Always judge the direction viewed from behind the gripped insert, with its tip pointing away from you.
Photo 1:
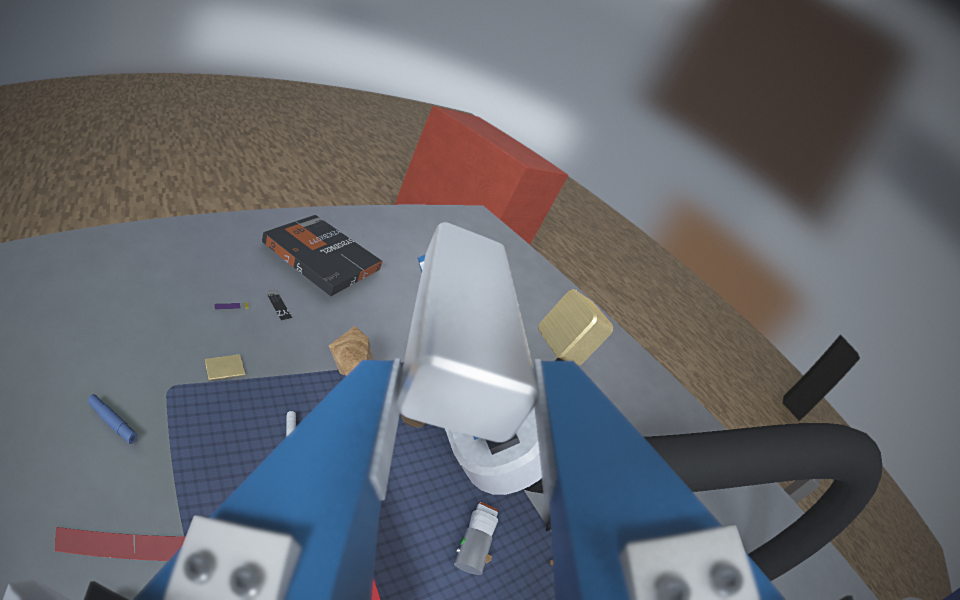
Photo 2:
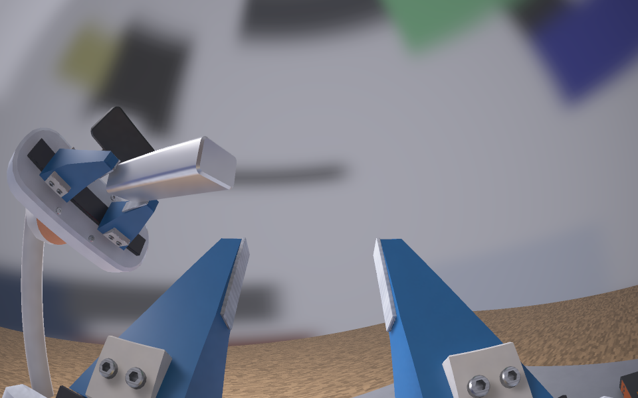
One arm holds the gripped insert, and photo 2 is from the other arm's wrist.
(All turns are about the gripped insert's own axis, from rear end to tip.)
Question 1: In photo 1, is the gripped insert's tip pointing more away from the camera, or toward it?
Away
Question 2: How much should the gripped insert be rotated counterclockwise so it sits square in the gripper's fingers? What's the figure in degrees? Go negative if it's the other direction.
24
